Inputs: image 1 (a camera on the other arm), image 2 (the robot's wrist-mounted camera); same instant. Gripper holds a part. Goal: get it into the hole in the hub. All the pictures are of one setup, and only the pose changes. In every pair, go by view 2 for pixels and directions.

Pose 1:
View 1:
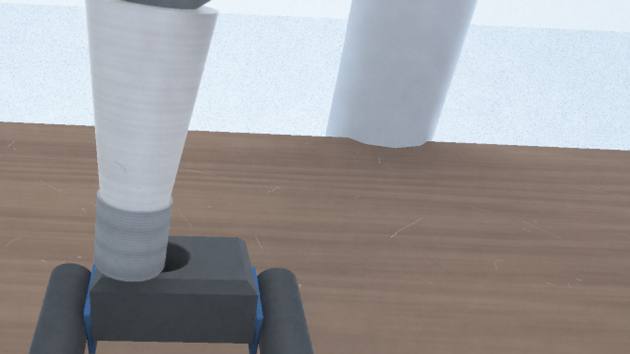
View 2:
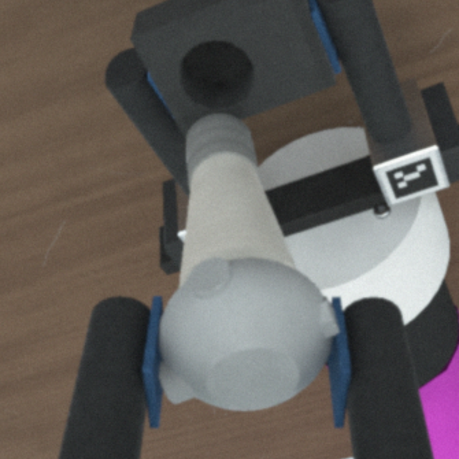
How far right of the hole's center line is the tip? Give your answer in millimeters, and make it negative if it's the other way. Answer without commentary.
1

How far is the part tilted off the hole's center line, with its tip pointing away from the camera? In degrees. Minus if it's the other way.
1
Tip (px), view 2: [218, 141]
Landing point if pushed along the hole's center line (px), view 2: [219, 131]

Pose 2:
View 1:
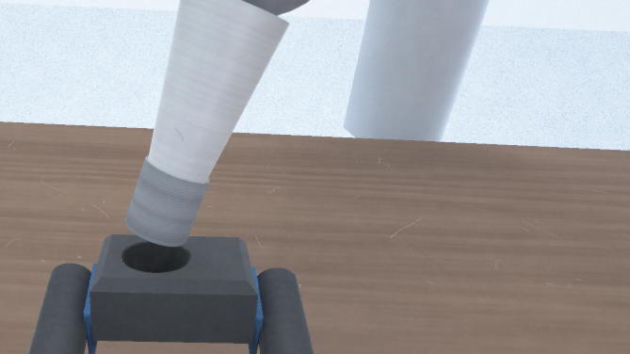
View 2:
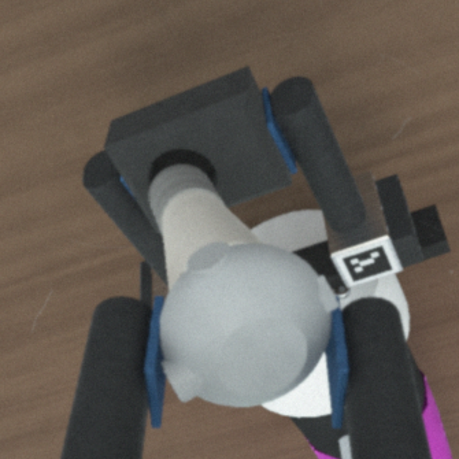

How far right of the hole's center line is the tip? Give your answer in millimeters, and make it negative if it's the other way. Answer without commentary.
0

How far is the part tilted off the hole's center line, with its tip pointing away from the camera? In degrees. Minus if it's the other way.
13
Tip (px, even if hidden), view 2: [180, 193]
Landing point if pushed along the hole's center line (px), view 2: [182, 179]
